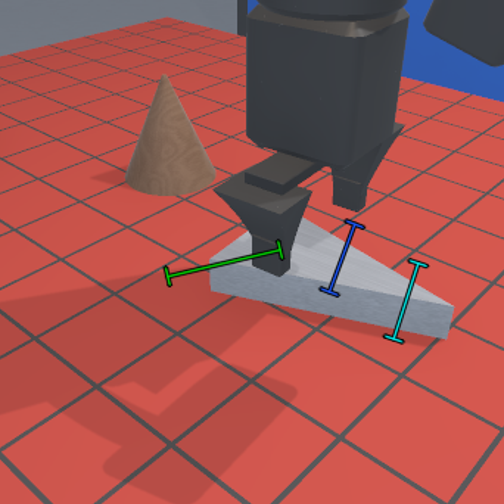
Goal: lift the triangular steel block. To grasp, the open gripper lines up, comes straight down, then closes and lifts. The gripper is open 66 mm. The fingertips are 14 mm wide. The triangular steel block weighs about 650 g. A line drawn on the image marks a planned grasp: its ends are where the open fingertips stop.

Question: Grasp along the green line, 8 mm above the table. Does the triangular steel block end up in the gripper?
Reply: No.
